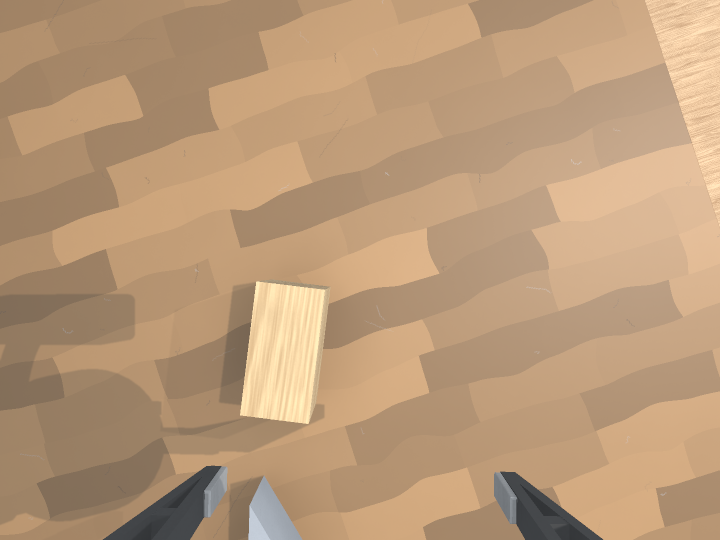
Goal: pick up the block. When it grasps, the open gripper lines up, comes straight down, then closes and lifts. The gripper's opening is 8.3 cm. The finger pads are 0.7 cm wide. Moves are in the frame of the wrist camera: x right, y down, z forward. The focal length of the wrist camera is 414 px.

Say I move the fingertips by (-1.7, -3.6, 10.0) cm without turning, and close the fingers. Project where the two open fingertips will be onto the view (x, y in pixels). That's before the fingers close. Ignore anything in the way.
(253, 322) and (403, 325)

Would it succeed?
Yes.

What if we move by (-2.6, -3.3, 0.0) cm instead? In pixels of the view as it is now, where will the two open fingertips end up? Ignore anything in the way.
(142, 373) and (408, 378)

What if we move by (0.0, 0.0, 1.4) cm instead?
(240, 457) and (480, 462)

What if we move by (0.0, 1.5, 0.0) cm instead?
(227, 525) and (493, 531)

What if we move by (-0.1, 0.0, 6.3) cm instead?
(268, 409) and (446, 413)

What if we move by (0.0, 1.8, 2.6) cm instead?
(249, 491) and (471, 495)

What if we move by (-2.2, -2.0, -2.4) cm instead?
(113, 446) and (438, 452)

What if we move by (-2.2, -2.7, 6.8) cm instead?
(227, 349) and (401, 352)

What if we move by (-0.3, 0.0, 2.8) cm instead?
(243, 440) and (461, 444)
